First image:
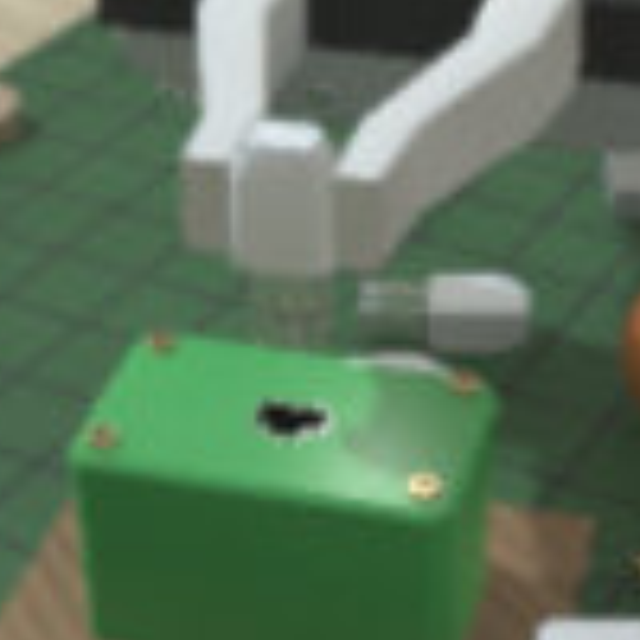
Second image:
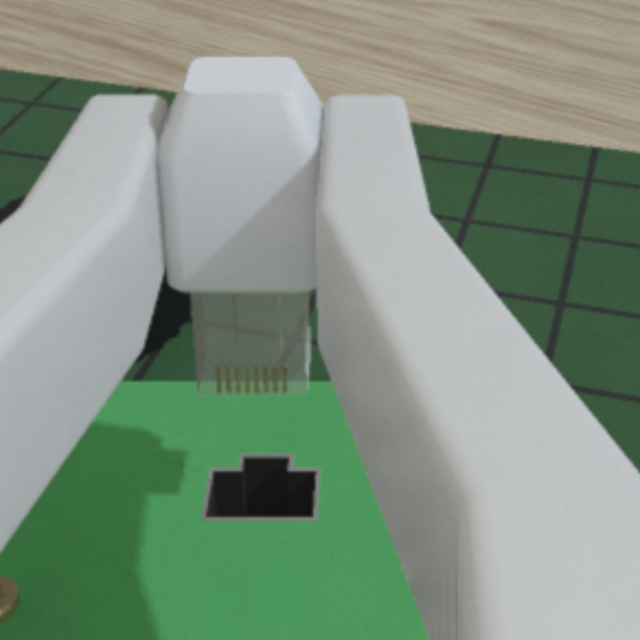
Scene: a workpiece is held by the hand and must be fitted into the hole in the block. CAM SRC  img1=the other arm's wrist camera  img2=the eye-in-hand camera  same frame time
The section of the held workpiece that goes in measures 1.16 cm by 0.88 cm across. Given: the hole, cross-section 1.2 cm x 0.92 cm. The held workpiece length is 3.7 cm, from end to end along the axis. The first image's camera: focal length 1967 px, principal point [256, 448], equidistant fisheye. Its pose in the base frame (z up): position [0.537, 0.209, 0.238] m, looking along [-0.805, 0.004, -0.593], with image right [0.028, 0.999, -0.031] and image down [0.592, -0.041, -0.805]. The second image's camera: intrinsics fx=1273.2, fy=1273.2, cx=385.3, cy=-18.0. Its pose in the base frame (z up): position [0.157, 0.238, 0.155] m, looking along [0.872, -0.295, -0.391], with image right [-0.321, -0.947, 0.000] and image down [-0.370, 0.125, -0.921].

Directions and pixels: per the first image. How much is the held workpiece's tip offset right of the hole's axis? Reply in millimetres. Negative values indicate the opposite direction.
+0.1
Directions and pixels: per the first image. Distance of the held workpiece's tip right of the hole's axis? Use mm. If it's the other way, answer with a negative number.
+0.1
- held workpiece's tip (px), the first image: [290, 334]
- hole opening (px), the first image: [291, 417]
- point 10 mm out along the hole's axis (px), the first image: [290, 368]
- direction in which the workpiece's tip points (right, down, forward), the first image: [0.03, 0.80, 0.59]
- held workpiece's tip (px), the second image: [255, 376]
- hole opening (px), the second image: [262, 494]
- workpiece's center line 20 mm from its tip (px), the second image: [247, 220]
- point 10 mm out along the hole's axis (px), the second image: [258, 425]
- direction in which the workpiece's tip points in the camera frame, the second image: [0.00, 0.92, 0.39]
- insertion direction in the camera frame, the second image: [0.00, 0.92, 0.39]
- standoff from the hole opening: 16.8 mm
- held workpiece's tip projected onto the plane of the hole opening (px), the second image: [261, 493]
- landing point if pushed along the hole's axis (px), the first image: [292, 417]
